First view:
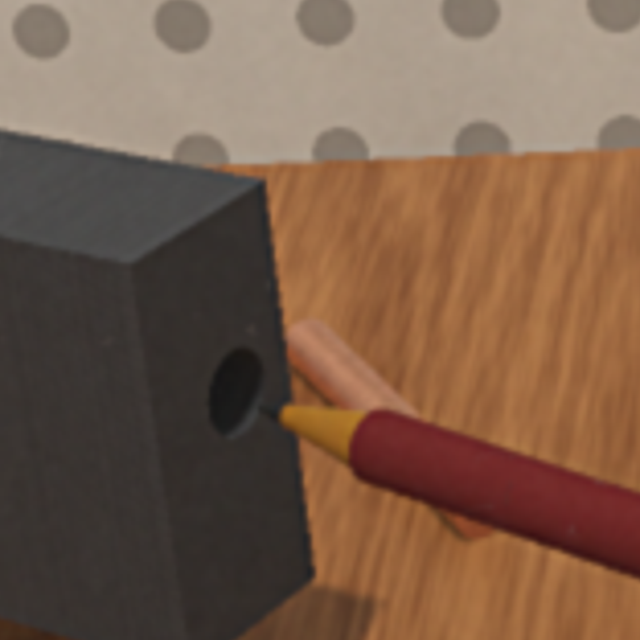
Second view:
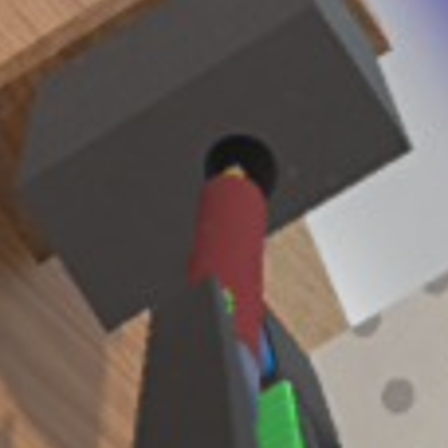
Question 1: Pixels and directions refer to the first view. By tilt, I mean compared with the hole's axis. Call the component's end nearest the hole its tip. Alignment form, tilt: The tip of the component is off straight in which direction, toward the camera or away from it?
The tip is off straight by 7° away from the camera.
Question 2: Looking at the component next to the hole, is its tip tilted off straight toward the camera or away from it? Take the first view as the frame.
Its tip is tilted off away from the camera.
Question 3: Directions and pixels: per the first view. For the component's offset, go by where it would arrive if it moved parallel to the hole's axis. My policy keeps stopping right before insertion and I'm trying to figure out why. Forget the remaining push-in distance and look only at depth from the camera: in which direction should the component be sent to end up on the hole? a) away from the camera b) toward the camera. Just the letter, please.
a
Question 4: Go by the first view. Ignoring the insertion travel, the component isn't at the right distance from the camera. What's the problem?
It's too close to the camera.
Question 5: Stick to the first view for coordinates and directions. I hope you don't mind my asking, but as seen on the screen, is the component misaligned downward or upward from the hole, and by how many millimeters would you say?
Downward, 1.0 mm
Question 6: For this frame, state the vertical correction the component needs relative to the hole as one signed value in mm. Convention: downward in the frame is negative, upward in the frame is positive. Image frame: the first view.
+1.0 mm
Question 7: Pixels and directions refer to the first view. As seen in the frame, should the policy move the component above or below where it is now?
Above
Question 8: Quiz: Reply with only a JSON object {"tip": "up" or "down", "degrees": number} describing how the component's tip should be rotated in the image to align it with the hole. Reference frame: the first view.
{"tip": "down", "degrees": 4}
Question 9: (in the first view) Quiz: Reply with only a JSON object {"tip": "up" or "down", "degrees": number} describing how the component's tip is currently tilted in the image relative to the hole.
{"tip": "up", "degrees": 4}
